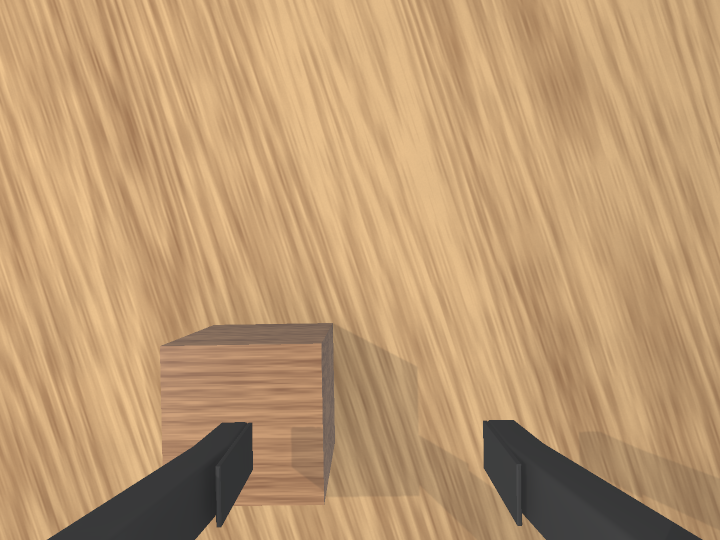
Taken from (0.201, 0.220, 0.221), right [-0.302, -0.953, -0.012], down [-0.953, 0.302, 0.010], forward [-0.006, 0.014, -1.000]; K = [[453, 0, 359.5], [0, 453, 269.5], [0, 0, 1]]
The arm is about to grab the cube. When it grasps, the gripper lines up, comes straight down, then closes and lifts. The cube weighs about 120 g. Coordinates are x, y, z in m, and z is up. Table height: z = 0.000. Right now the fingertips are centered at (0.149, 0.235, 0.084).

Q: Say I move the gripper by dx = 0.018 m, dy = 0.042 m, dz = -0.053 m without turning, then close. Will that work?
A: Yes.

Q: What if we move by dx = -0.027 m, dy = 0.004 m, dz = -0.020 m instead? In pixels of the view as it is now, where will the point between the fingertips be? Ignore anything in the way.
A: (379, 498)
